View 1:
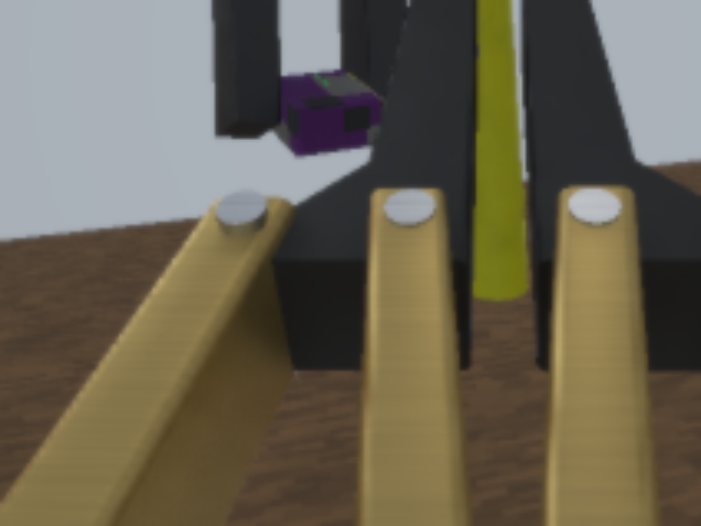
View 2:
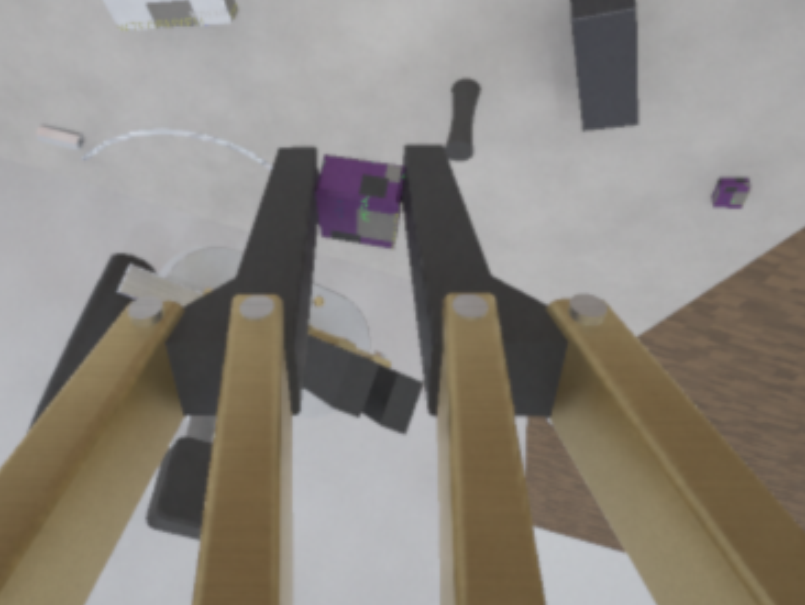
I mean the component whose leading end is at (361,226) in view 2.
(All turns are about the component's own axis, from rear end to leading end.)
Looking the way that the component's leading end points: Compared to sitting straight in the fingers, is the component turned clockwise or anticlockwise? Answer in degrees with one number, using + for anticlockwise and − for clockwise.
-11

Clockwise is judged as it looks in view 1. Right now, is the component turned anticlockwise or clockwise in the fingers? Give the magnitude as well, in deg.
11° anticlockwise

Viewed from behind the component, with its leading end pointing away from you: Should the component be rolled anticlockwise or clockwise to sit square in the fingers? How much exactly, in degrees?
11° anticlockwise

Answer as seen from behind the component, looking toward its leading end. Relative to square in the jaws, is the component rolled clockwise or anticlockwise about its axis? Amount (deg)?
11° clockwise
